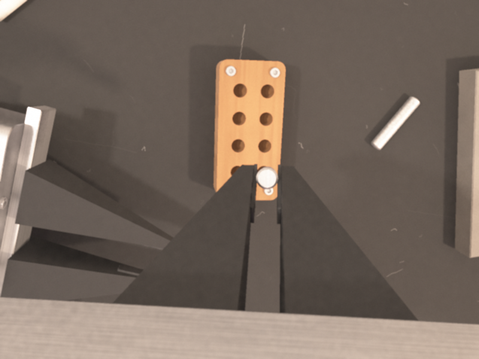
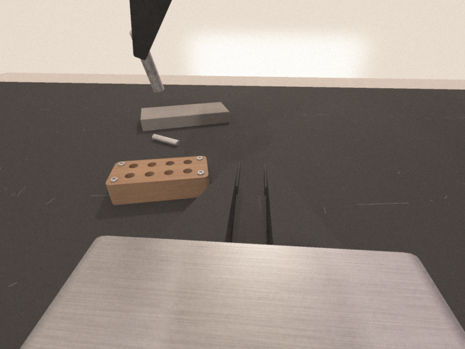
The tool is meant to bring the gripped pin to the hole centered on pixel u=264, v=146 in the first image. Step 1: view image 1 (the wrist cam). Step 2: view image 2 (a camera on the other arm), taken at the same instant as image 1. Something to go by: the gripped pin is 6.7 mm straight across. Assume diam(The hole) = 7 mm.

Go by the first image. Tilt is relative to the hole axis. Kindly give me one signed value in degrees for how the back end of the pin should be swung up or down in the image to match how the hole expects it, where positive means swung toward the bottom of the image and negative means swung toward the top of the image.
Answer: +11°
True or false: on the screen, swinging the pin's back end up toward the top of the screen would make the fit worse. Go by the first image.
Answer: True
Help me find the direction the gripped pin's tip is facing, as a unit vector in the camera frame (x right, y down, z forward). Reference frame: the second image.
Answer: [0.14, 0.68, 0.72]
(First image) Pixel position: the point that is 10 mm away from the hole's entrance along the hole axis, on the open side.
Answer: [268, 149]
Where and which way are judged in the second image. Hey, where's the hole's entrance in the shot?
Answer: [170, 163]
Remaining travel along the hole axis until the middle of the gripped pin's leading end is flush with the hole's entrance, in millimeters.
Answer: 58.6 mm
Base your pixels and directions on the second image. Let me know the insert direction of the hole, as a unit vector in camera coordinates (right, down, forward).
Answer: [-0.01, 0.85, 0.53]
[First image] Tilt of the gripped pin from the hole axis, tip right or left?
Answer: Right
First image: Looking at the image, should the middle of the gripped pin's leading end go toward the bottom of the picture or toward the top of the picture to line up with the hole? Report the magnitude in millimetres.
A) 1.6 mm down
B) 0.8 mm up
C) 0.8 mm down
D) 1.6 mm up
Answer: D
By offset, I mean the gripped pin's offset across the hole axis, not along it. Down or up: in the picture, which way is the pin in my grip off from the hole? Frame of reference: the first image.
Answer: down
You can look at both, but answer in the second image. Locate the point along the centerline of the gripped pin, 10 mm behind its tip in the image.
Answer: [153, 75]
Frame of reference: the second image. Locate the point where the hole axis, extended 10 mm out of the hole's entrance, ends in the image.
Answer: [168, 152]
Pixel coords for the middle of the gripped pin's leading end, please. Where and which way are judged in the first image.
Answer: [267, 175]
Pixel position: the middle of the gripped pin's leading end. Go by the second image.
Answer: [159, 90]
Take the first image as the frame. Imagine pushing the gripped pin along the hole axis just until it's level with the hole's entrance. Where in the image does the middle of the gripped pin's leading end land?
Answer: [244, 149]
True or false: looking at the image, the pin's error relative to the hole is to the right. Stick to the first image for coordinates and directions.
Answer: False
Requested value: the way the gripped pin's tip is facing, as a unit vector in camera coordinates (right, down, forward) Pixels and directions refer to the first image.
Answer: [0.08, -0.04, 1.00]
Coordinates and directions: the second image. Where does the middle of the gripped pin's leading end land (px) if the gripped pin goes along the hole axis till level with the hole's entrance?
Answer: [171, 170]
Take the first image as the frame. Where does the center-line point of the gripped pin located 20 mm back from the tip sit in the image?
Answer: [267, 176]
